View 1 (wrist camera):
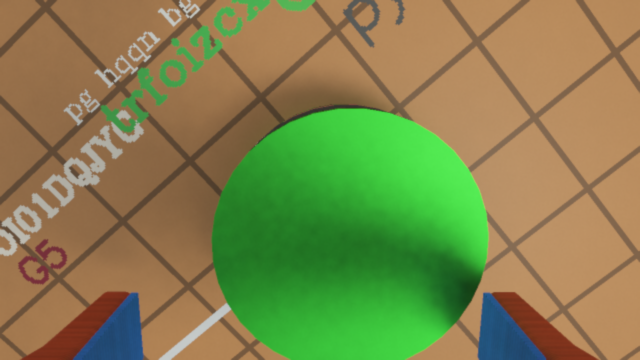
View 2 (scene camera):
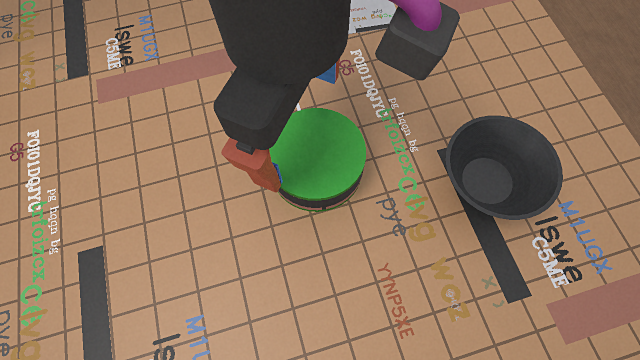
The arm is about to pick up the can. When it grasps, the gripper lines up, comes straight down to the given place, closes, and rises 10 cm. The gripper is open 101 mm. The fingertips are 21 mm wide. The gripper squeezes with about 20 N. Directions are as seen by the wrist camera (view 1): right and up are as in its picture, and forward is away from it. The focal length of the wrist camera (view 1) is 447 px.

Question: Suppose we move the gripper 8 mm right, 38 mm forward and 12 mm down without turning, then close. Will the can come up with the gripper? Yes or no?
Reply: No

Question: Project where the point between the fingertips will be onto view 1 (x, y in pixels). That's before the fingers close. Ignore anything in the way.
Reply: (335, 325)

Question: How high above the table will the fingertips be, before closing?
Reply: 9 mm

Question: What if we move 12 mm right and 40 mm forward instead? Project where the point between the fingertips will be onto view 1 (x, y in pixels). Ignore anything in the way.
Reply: (344, 291)

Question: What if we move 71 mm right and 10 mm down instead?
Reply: (549, 359)
